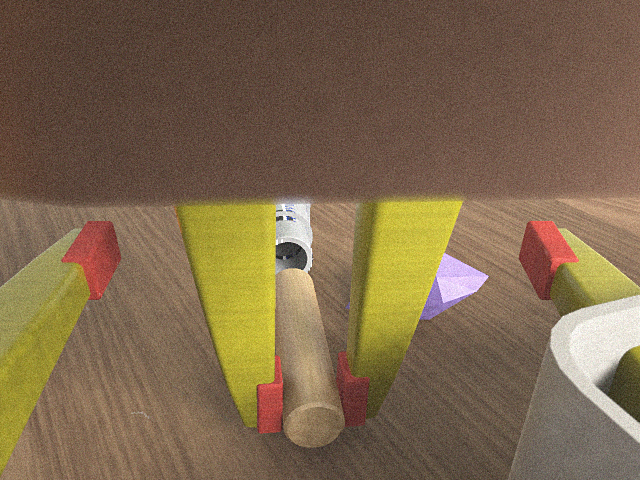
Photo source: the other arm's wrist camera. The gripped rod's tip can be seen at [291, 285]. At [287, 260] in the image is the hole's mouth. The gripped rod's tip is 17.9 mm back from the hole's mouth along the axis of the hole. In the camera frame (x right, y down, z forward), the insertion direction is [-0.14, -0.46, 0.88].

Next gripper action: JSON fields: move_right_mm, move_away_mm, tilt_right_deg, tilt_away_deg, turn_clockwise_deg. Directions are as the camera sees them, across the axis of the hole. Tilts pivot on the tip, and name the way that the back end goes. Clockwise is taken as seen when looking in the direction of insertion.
{"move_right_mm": 0.0, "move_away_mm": 0.0, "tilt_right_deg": 0, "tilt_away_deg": 0, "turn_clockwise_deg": 0}
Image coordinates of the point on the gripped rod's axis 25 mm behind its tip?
[298, 330]
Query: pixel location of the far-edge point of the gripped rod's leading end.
[294, 301]
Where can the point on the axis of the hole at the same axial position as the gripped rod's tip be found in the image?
[291, 285]
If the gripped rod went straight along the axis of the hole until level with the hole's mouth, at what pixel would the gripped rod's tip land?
[287, 260]
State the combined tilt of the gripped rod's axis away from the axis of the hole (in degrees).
0 degrees
